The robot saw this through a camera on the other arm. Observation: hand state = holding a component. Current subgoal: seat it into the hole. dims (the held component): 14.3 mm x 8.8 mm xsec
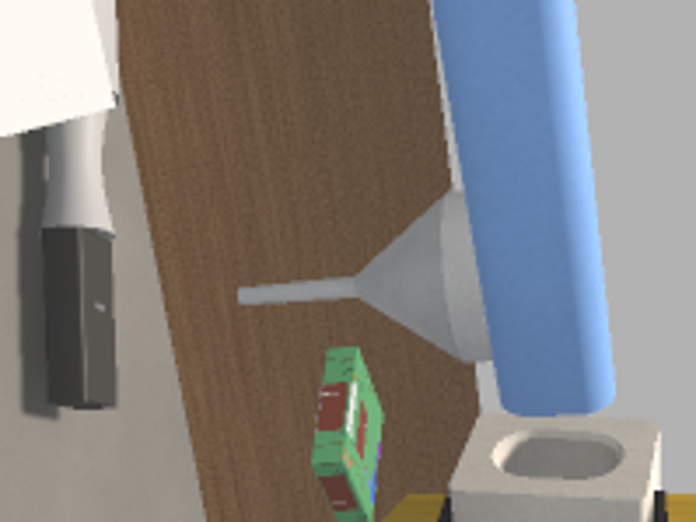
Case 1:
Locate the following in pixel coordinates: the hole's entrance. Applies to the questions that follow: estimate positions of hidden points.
[558, 453]
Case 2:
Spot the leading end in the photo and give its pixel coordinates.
[557, 395]
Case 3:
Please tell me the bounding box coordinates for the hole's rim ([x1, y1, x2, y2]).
[498, 432, 617, 475]
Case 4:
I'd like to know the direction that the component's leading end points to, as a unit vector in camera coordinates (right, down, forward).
[0.08, 0.82, 0.57]
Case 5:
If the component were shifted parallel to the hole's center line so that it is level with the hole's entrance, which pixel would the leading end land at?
[560, 445]
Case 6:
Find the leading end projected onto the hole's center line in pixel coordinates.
[555, 402]
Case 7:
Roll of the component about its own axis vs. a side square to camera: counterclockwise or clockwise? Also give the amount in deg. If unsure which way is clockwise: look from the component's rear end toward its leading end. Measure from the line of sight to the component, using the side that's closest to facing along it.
clockwise, 11.2°
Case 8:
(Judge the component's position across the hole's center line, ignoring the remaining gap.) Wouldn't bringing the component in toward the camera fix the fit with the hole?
Yes
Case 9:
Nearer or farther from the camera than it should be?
farther
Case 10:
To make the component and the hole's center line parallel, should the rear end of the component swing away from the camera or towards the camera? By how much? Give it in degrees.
away, 3.6°
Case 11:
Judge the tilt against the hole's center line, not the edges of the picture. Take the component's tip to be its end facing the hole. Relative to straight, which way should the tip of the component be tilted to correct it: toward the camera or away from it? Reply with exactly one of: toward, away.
toward
